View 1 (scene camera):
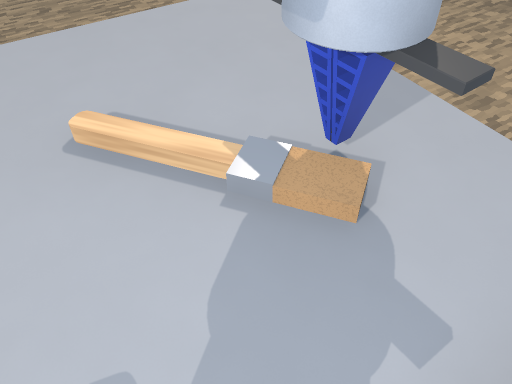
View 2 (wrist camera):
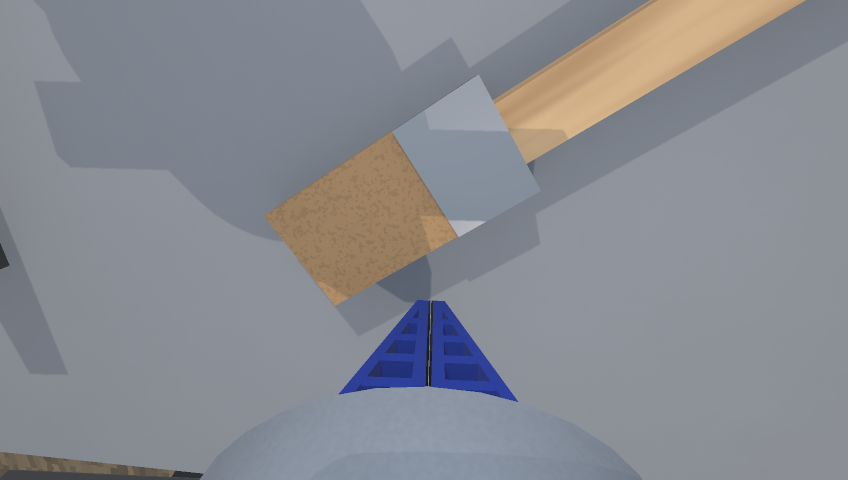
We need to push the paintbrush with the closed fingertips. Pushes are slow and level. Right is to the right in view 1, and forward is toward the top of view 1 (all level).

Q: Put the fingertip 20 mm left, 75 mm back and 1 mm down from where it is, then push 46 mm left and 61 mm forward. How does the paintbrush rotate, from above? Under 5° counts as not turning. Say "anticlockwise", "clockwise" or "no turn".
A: anticlockwise
